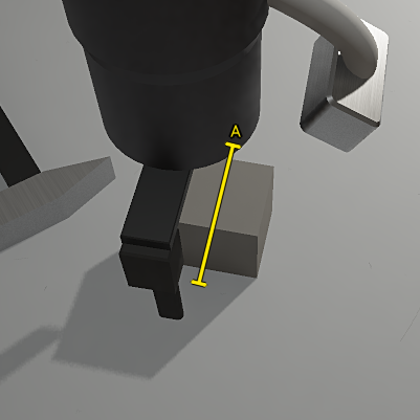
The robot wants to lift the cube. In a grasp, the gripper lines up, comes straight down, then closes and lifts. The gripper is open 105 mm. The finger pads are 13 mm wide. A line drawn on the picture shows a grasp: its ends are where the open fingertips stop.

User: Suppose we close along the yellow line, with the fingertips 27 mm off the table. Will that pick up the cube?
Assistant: Yes.
